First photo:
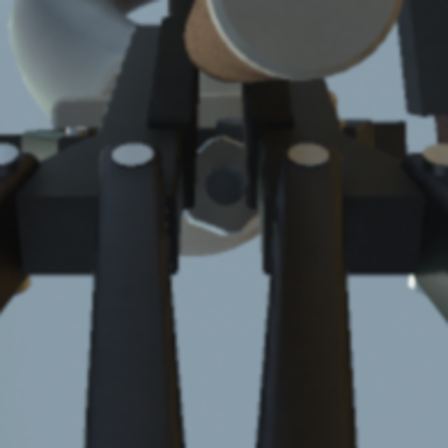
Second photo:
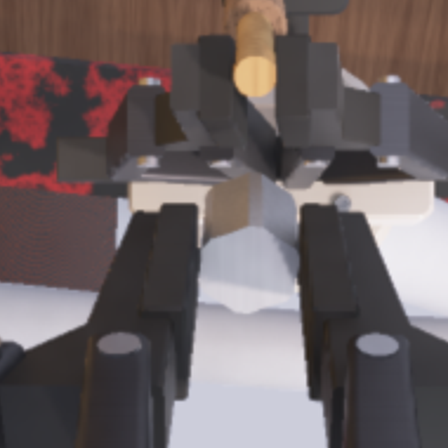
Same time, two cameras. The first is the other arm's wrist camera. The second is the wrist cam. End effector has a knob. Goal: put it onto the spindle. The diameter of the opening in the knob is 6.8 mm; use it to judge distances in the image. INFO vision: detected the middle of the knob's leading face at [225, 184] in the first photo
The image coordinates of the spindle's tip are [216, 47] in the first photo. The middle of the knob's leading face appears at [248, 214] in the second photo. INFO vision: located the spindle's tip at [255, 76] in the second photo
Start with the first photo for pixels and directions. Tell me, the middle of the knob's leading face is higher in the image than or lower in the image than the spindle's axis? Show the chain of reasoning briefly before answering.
Leading end at [225, 184], spindle at [216, 47]
Gap along the axis ≈ 1.3 mm
Pushed straight on, it lands at [226, 185]
Its miss has a component of 137.7 px down in the image
Scale that way ≈ 6.14 px/mm
Offset = 137.7 / 6.14 = 22.4 mm
So: Lower

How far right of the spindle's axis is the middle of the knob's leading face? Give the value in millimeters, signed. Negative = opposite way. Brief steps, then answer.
Leading end at [225, 184], spindle at [216, 47]
Gap along the axis ≈ 1.3 mm
Pushed straight on, it lands at [226, 185]
Its miss has a component of 10.0 px right
Scale that way ≈ 6.09 px/mm
Offset = 10.0 / 6.09 = 1.6 mm
So: +1.6

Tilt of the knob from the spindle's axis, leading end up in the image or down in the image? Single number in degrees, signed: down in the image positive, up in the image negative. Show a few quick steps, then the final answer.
Leading end at [225, 184]
10 mm back along its center line: [222, 188]
If it were straight, that would be at [221, 179]
The difference has a component of 8.8 px down in the image
At about 5.75 px/mm, that's 8.8 / 5.75 = 1.5 mm
Its tail end leans asin(1.5 / 10) = 9° that way, so its leading end points up in the image
So: -9
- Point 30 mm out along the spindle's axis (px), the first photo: [207, 54]
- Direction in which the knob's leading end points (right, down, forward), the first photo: [0.06, -0.18, -0.98]
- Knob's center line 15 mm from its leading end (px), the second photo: [248, 266]
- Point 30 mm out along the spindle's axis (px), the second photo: [256, 138]
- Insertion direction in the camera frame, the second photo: [-0.01, -0.43, 0.90]
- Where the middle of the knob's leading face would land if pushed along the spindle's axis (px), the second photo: [248, 211]

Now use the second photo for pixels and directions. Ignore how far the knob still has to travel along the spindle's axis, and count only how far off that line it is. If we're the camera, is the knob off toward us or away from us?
away from us

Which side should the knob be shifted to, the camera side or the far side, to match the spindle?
The camera side, 22.5 mm.
